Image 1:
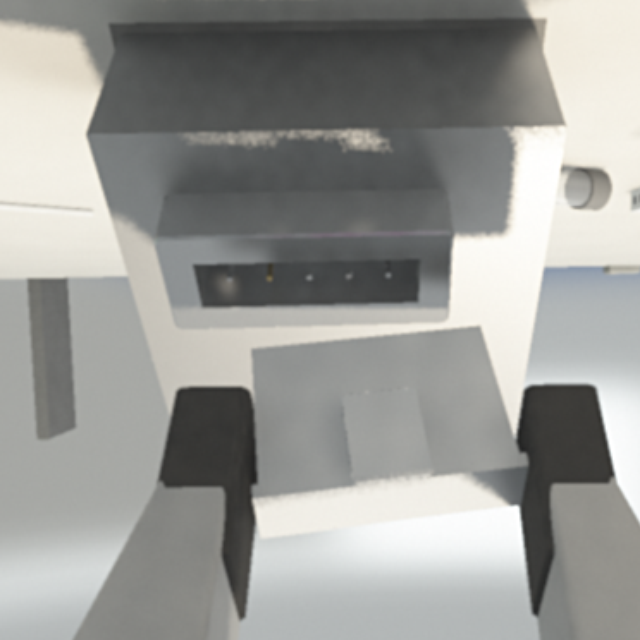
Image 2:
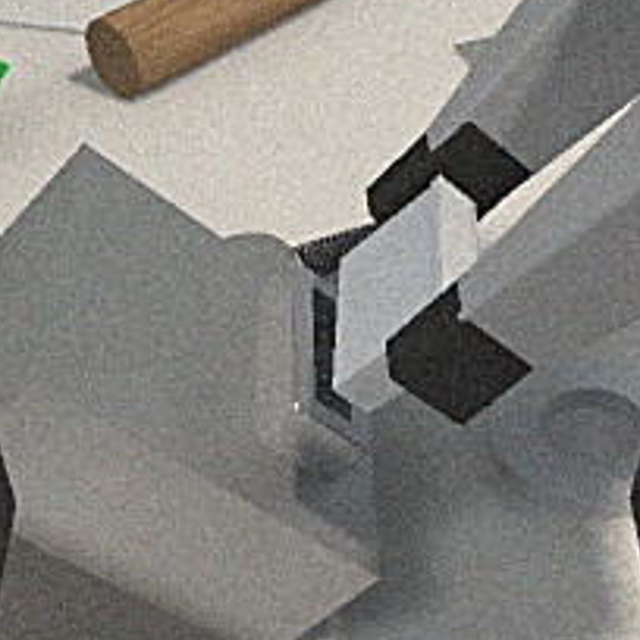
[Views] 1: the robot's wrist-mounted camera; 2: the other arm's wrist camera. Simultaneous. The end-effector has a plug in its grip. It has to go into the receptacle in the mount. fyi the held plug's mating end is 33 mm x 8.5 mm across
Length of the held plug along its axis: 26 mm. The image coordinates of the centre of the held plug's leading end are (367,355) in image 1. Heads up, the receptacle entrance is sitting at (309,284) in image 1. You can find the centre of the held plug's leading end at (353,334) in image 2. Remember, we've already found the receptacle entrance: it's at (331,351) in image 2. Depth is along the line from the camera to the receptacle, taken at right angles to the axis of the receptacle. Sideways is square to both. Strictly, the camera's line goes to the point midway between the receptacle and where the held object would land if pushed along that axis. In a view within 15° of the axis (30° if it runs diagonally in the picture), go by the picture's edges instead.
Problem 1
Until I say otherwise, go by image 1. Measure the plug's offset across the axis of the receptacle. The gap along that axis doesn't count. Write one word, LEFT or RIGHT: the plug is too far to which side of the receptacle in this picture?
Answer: RIGHT

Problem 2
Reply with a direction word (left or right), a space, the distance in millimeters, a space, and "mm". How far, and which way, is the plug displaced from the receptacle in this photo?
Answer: right 9 mm

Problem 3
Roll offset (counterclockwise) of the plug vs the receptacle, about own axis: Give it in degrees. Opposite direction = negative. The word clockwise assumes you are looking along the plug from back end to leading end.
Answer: 0

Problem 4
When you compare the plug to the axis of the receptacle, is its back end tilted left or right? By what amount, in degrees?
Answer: right, 6 degrees

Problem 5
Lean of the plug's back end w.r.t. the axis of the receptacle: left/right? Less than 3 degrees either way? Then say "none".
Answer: right

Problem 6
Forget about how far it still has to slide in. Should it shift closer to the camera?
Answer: Yes

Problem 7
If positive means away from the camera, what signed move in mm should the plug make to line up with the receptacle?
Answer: -4 mm

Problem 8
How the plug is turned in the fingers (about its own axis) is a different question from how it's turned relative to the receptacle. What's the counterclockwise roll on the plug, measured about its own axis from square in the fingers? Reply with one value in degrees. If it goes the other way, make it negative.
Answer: 0

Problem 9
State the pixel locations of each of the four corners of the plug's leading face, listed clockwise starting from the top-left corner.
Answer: (251,347), (480,323), (476,363), (257,386)

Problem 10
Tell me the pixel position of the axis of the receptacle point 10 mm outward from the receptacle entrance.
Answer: (307,331)

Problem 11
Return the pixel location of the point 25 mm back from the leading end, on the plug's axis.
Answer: (392,495)

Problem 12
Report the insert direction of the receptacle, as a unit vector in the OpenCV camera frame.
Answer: [-0.05, -0.75, 0.66]

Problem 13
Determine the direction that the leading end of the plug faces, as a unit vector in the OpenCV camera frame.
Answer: [-0.15, -0.74, 0.65]

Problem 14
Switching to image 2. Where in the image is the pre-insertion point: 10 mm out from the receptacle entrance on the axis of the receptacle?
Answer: (367,320)

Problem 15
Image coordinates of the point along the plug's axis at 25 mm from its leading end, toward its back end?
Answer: (455,257)

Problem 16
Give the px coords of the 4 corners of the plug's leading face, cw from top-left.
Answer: (339,260), (372,284), (368,414), (331,390)

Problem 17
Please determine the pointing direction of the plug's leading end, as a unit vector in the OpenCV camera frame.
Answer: [-0.68, 0.49, 0.55]

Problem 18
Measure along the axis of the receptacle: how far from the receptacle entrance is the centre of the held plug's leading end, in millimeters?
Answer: 11 mm

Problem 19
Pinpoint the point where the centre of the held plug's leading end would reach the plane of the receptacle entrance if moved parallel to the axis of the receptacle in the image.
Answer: (313,368)

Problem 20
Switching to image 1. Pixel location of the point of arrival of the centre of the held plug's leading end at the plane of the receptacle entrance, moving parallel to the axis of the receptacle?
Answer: (366,305)
